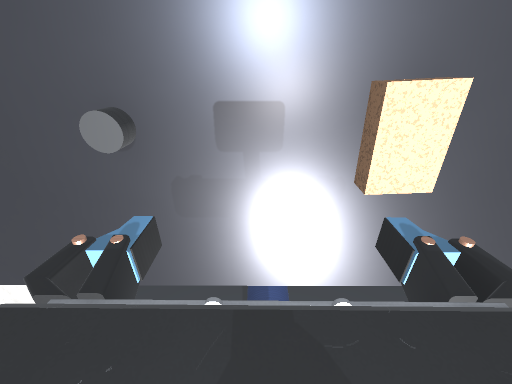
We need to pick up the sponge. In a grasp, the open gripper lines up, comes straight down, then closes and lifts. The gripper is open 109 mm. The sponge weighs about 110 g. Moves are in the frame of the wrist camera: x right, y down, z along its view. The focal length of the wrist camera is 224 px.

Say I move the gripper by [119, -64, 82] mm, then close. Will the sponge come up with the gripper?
Yes
